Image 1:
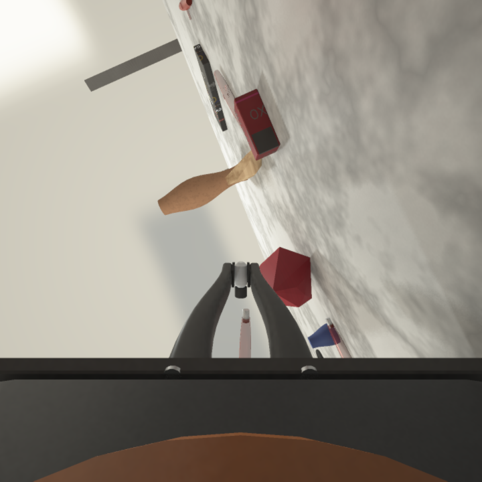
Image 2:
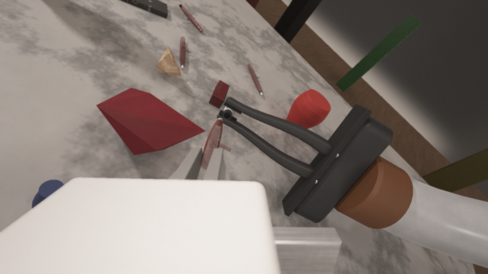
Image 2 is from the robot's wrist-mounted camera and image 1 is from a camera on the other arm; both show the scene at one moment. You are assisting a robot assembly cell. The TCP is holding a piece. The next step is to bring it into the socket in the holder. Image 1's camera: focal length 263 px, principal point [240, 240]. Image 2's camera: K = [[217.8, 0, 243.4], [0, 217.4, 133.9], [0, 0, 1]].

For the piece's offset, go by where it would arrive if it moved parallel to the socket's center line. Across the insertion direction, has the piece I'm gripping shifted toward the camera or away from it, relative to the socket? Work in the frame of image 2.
It has shifted away from the camera.
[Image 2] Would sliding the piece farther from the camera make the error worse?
Yes
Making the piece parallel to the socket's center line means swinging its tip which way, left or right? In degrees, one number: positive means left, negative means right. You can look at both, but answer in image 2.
0
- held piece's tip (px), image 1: [246, 309]
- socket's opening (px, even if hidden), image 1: [240, 296]
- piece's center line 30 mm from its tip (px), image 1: [245, 349]
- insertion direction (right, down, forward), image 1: [0.00, -0.99, -0.15]
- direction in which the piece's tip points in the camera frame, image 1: [0.02, -0.99, -0.14]
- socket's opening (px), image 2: [227, 115]
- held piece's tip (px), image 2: [219, 120]
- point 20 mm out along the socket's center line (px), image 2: [225, 122]
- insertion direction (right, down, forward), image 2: [0.00, -0.36, 0.93]
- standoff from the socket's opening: 11 mm
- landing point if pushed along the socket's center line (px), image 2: [221, 116]
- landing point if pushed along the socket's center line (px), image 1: [246, 294]
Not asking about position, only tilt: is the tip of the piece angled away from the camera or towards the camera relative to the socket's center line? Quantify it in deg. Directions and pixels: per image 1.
0°
